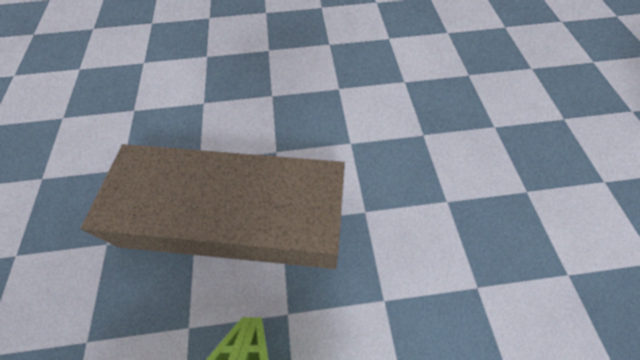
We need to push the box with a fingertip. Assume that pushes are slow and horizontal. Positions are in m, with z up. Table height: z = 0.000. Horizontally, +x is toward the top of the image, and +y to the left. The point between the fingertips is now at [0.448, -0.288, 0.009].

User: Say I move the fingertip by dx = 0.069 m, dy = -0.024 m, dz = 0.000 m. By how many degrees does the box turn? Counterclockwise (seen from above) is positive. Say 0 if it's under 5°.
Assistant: 37

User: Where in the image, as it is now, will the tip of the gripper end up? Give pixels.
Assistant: [313, 180]

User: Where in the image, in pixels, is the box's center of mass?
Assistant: [227, 205]

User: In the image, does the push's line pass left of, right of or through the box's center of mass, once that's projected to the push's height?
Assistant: Right of it
